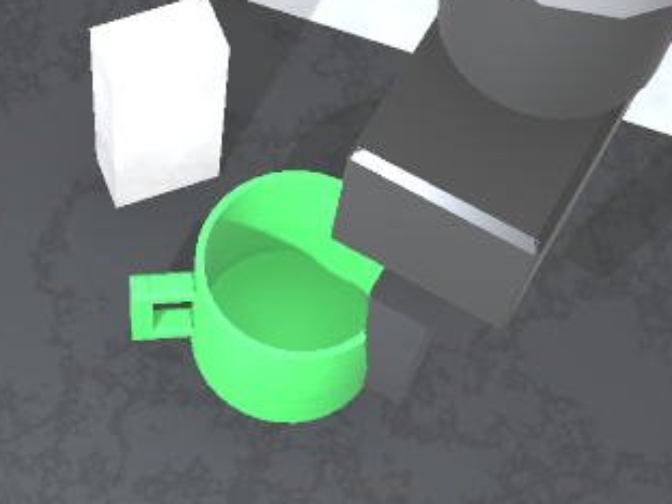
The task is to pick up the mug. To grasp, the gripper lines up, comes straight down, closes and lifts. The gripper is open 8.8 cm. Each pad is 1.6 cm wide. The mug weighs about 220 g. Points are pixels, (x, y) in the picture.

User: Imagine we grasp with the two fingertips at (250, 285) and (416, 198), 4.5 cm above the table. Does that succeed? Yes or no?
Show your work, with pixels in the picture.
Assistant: Way in: clear.
The fingers overlap it by 3.5 cm from their tips.
Width at the pads: 0.8 cm
Once gripped, the pads press on it head-on.
Weight: about 220 g
Center of mass: (277, 307), 4.6 cm horizontally from the middle of where it's gripped
The pads can hold that.
Answer: Yes
